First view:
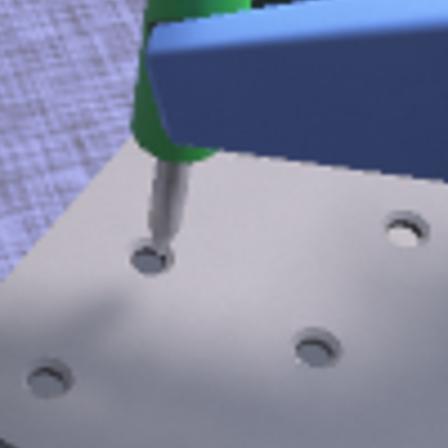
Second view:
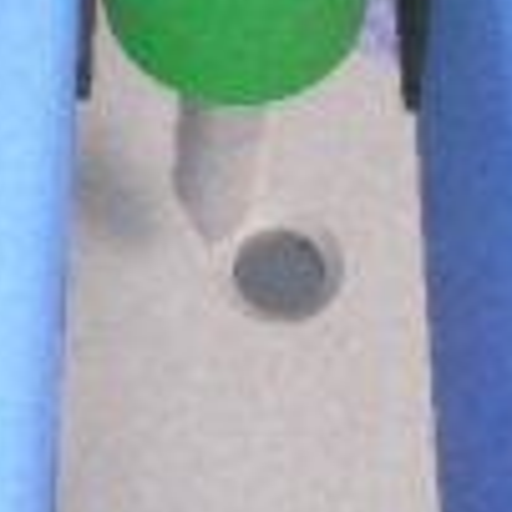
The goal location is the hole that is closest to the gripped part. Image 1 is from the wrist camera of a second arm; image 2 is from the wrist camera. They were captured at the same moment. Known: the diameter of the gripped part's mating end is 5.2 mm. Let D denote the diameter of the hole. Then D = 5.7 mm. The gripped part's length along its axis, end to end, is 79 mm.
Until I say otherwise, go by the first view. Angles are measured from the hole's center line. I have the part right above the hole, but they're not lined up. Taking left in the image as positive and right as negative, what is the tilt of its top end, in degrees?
2°
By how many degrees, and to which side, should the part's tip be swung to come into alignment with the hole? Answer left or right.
2 degrees, left
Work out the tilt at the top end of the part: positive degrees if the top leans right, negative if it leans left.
-2°
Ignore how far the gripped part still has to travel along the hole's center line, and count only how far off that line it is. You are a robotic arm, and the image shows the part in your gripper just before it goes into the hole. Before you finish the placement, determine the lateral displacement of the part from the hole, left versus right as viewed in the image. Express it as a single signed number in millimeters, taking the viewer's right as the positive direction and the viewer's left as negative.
+1.5 mm
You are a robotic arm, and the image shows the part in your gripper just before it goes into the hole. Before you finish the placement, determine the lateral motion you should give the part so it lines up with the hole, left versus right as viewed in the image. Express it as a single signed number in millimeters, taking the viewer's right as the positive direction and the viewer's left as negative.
-1.5 mm
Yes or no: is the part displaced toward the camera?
Yes
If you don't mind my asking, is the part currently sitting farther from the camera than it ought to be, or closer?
closer
